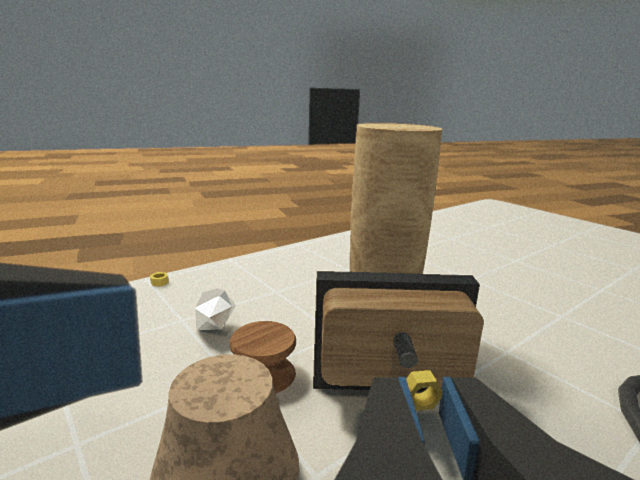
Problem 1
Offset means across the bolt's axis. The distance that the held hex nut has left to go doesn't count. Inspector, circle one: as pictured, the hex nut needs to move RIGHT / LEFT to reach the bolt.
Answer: Left
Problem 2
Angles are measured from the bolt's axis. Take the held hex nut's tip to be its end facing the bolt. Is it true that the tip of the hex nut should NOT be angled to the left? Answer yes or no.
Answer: yes
